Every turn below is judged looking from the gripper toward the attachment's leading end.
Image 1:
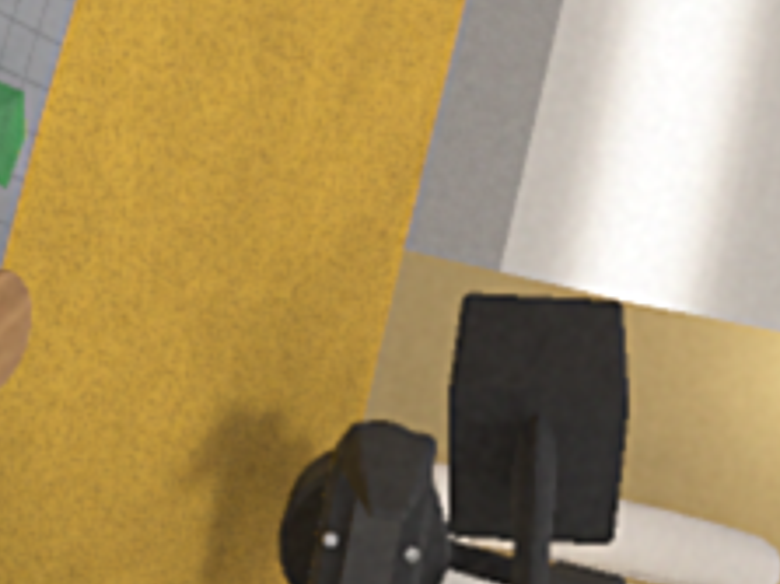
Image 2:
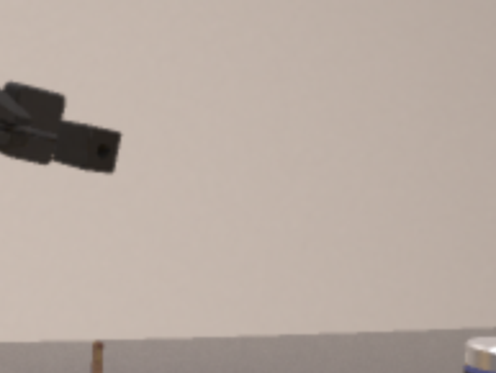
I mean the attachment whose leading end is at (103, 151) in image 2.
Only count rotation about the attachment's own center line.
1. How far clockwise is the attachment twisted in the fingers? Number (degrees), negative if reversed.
2.2
